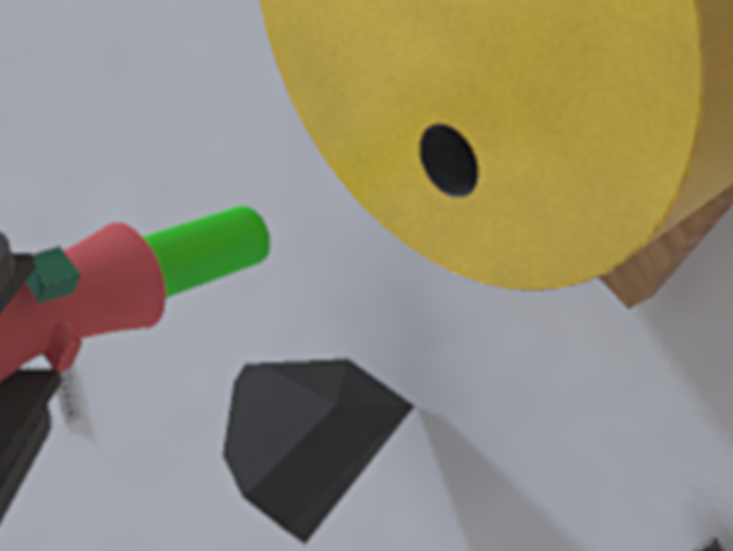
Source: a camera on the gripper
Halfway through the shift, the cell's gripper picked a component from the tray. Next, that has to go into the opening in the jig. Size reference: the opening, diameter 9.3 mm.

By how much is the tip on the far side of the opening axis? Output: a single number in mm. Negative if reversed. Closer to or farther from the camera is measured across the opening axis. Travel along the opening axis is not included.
34.0
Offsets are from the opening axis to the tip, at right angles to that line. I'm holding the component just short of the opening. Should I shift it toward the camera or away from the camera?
I should shift it toward the camera.
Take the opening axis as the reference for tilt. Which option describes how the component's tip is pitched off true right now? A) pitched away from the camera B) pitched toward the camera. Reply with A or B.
A
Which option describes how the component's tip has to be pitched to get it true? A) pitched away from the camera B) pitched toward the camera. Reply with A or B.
B
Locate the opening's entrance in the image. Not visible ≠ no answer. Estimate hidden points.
(448, 161)
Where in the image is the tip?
(250, 234)
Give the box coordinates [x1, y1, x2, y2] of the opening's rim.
[420, 125, 477, 196]
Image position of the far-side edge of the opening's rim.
(426, 172)
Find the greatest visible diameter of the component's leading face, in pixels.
59 px
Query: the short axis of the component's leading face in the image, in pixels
36 px
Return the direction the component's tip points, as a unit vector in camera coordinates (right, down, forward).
[0.58, -0.28, 0.76]
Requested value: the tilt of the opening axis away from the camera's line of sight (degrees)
47 degrees
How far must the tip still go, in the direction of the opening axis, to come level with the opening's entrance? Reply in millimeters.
7.9 mm
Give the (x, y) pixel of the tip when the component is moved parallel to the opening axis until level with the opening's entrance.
(293, 213)
